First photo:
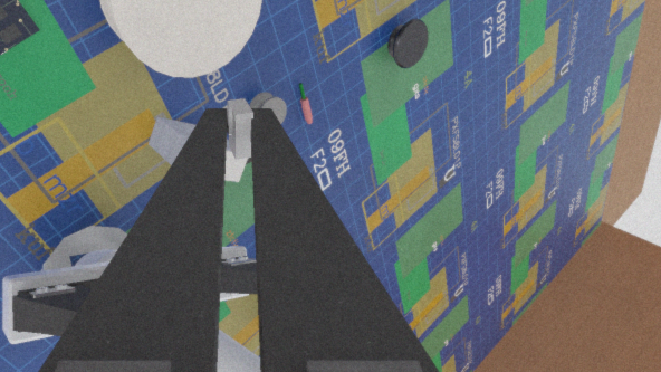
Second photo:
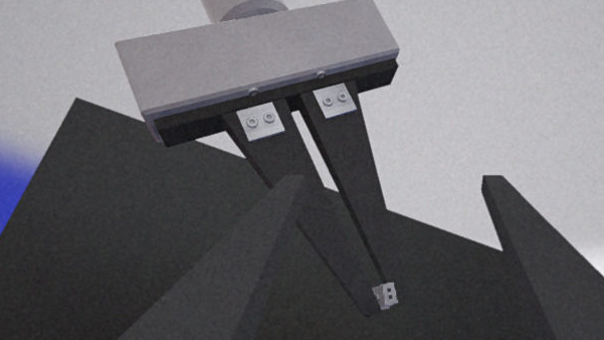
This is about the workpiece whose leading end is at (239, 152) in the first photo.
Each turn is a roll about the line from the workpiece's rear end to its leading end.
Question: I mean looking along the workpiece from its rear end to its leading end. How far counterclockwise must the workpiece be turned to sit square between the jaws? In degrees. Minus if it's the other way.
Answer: -15
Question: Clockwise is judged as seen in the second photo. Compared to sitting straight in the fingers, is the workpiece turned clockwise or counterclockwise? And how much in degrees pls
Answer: Clockwise, 15°
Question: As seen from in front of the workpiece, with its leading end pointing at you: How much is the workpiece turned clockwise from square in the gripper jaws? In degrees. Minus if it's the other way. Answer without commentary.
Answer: 15
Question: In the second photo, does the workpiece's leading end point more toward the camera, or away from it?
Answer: Toward
